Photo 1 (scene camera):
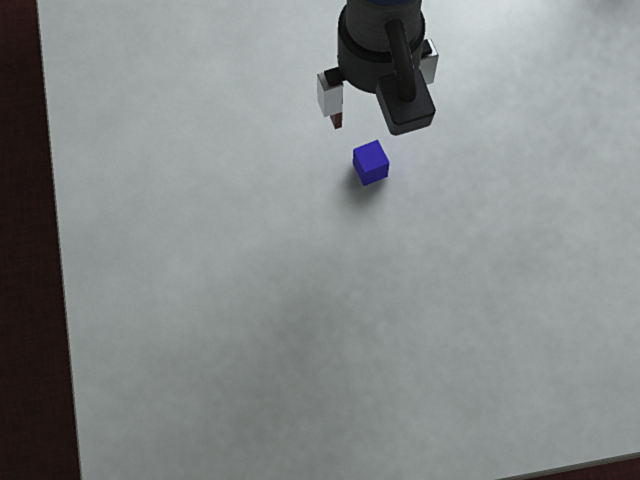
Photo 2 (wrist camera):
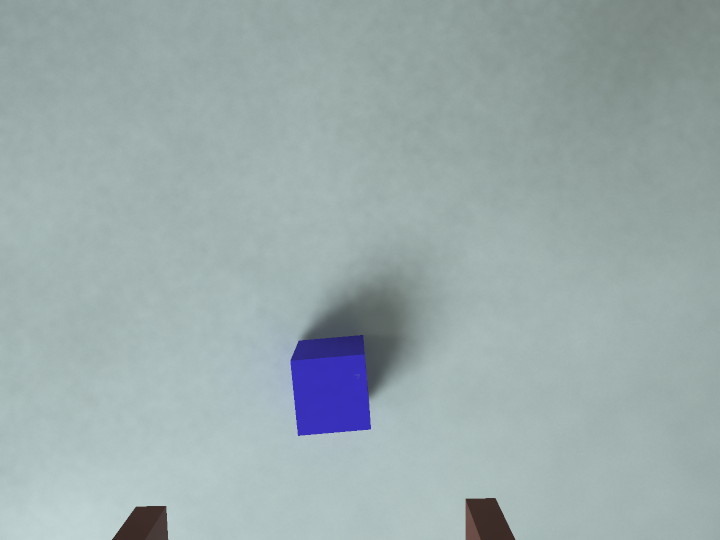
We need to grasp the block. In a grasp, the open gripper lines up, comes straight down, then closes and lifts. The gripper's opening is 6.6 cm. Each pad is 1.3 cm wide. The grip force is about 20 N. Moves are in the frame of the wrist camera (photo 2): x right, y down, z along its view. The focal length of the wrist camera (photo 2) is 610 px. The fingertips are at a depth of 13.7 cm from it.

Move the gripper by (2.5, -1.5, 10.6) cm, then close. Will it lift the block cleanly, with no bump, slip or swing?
No
